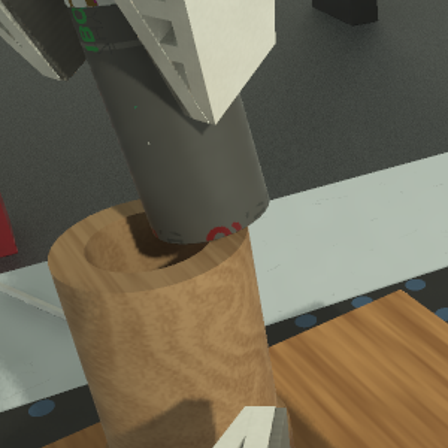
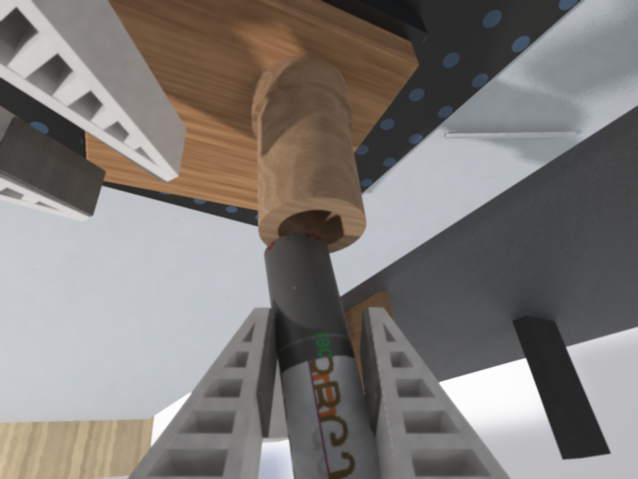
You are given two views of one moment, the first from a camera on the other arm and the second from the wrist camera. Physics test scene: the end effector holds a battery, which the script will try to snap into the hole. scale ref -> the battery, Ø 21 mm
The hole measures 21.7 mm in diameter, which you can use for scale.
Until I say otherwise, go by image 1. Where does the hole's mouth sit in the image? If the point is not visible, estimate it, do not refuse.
(150, 238)

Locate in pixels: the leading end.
(211, 214)

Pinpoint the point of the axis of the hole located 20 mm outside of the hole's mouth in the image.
(123, 129)

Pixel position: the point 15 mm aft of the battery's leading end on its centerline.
(186, 136)

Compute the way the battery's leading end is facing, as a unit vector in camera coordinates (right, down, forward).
[0.16, 0.83, 0.53]

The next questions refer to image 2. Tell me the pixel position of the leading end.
(295, 250)

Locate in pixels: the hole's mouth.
(312, 230)

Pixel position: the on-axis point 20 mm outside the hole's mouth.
(318, 290)

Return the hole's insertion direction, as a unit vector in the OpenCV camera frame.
[-0.09, -0.85, 0.51]

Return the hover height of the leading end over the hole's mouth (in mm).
1.3 mm

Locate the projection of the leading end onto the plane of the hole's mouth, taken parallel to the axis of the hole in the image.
(295, 247)

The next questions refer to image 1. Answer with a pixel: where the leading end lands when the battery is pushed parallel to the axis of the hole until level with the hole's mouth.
(213, 220)

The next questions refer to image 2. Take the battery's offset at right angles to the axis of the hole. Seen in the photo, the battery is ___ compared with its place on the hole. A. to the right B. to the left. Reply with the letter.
B

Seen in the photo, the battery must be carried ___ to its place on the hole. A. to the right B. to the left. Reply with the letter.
A

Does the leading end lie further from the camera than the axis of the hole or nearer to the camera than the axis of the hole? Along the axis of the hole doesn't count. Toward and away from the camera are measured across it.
Further

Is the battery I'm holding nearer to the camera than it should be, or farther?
It's farther than it should be.

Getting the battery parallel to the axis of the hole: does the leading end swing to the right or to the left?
Right

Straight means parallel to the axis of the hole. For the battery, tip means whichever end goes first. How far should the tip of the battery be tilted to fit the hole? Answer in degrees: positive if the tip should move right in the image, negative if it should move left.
+6°

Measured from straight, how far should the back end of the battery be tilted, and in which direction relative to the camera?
3°, away from the camera

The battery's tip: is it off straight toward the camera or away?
Away, by 3°.
